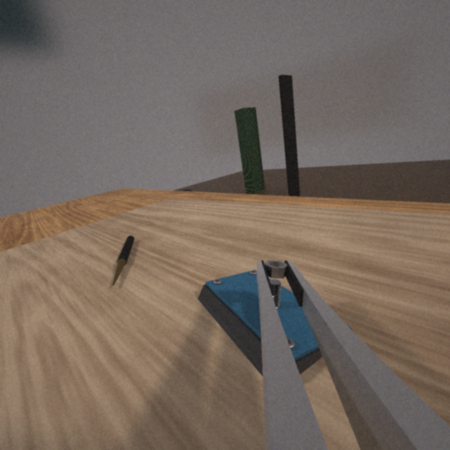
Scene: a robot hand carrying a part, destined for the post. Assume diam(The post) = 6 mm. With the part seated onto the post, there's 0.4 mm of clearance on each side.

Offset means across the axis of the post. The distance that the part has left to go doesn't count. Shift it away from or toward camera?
Away
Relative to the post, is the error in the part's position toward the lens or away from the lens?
Toward the lens
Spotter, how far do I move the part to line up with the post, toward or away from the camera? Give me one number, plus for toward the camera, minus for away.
-5.3 mm
